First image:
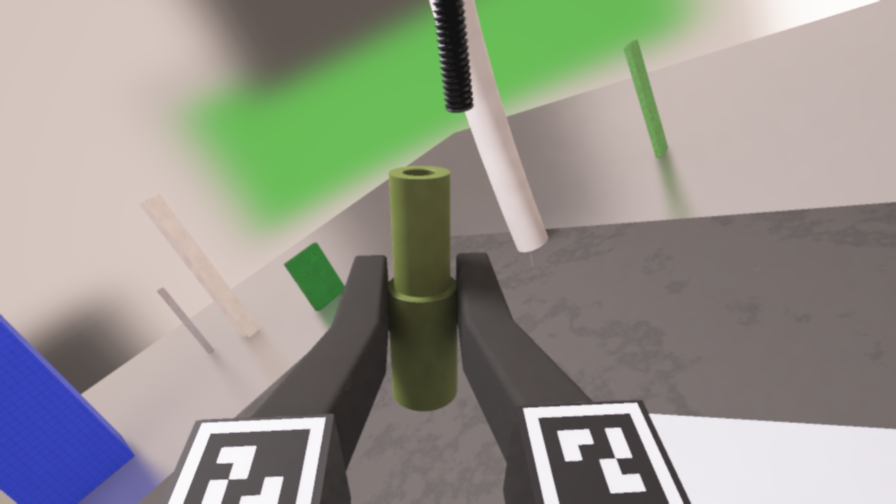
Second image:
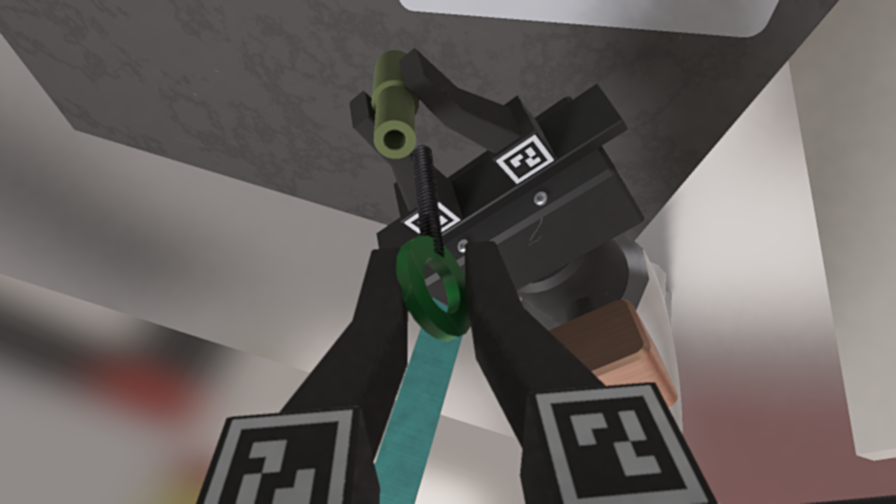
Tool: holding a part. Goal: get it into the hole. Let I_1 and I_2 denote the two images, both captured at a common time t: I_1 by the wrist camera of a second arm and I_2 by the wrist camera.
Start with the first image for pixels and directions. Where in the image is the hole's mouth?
(419, 172)
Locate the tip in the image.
(459, 108)
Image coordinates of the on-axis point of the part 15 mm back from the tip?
(449, 9)
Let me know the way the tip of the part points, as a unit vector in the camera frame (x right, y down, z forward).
[0.12, 0.80, 0.58]
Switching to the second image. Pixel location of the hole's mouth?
(395, 140)
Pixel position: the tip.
(422, 151)
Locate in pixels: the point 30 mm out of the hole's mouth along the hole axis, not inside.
(393, 207)
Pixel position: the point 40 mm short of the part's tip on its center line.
(437, 297)
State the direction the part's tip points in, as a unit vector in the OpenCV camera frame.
[-0.11, -0.84, 0.54]
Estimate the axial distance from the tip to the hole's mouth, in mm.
11.2 mm
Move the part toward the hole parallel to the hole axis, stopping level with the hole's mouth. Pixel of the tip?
(420, 130)
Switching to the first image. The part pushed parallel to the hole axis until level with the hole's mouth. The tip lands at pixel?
(459, 174)
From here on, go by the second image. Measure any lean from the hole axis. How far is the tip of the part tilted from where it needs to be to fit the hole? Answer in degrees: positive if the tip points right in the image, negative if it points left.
-2°
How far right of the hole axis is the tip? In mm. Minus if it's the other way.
6.8
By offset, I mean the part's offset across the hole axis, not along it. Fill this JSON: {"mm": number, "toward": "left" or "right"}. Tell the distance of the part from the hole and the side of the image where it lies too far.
{"mm": 6.8, "toward": "right"}
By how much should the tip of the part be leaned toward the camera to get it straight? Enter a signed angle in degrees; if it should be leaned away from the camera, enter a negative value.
-15°
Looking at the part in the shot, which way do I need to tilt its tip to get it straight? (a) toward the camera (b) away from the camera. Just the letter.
b
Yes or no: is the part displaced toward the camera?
Yes
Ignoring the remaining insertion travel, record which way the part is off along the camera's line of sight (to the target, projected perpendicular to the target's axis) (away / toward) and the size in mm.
Toward, 2.8 mm
